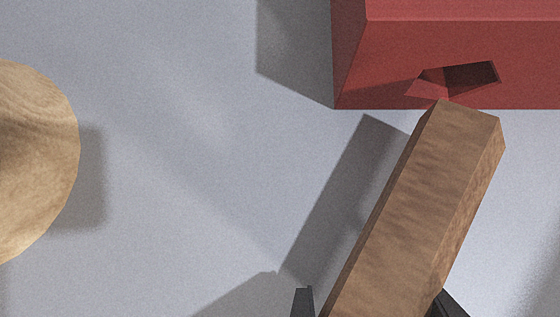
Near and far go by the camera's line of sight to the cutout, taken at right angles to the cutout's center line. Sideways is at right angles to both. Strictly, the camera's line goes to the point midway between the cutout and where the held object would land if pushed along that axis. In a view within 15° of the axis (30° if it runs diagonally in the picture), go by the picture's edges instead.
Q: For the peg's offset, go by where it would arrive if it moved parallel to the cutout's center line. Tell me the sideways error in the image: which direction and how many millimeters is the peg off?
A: Right, 2 mm
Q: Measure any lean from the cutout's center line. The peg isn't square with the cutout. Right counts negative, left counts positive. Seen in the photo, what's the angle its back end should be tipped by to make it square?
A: -27°
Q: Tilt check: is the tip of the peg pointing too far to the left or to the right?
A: right
